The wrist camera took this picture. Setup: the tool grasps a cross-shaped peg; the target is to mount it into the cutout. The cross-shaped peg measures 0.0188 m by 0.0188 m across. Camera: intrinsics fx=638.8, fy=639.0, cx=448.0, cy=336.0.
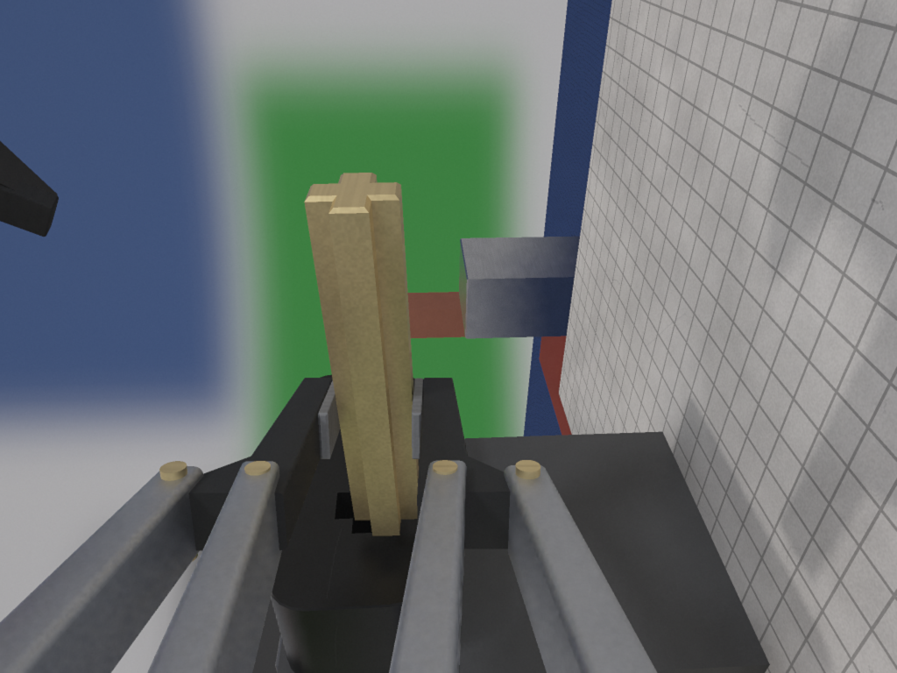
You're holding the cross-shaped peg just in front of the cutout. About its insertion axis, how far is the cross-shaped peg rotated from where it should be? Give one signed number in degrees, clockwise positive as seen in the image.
+2.5°
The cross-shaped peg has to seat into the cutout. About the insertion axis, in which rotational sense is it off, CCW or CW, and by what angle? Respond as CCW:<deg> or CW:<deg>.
CW:2.5
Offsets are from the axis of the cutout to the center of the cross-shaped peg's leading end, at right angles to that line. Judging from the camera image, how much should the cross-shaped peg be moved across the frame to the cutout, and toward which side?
5 mm toward the left
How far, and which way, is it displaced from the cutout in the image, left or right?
5 mm right
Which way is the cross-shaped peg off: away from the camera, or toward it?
toward
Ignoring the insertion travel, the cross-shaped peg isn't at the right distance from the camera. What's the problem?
It's too close to the camera.
